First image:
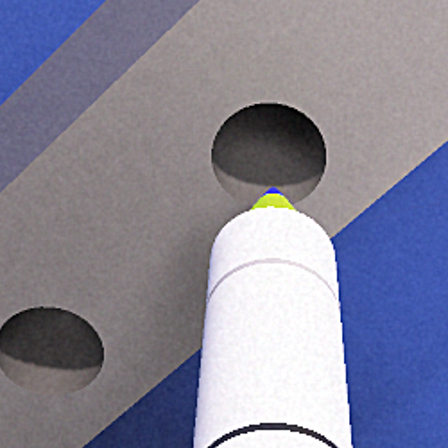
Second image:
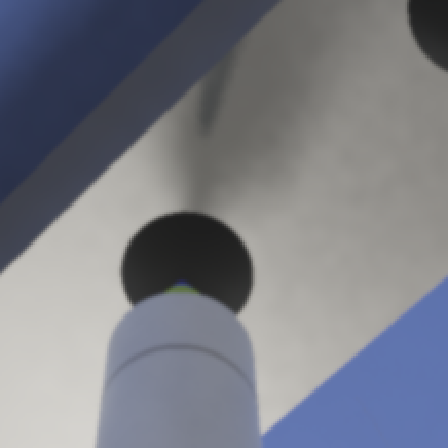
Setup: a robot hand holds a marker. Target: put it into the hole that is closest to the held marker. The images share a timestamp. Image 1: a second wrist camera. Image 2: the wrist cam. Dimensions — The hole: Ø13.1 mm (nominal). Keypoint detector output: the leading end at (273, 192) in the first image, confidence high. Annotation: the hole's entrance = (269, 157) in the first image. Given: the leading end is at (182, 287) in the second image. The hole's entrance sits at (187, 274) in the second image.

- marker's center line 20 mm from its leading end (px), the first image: (273, 282)
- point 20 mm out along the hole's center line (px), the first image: (277, 239)
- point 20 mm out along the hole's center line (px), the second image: (176, 360)
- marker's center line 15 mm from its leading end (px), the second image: (180, 354)
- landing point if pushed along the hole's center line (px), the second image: (185, 262)
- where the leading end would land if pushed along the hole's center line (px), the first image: (270, 167)
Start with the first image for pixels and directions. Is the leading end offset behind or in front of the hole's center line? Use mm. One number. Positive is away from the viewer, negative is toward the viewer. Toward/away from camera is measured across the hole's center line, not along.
1
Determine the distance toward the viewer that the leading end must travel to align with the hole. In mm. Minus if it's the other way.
1
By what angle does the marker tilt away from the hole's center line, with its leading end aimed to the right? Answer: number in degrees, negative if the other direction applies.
2
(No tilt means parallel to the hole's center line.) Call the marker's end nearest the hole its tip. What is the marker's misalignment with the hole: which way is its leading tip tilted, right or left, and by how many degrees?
Right, 2 degrees
